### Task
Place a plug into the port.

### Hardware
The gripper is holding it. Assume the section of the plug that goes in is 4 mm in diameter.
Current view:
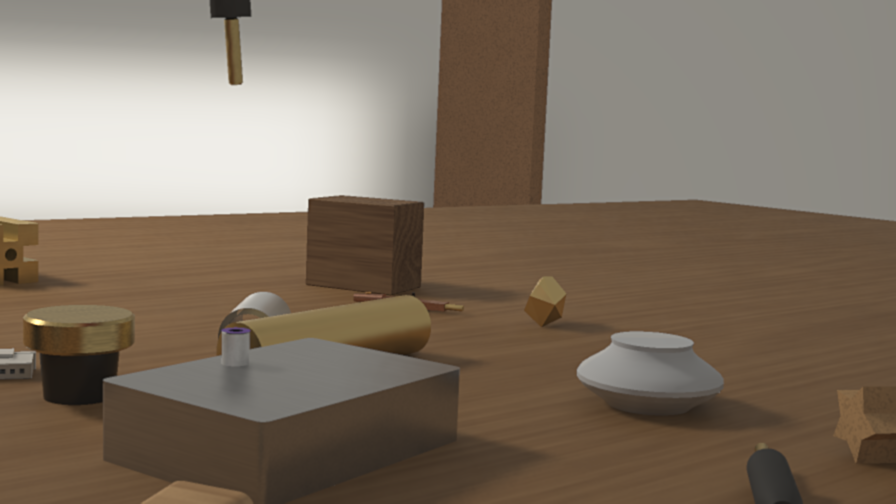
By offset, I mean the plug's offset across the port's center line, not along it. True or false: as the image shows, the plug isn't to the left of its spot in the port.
False

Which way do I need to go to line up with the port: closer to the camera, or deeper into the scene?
Deeper into the scene.

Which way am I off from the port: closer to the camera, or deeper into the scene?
Closer to the camera.

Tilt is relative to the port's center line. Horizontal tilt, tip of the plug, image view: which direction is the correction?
Left

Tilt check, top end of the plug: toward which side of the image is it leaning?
Left
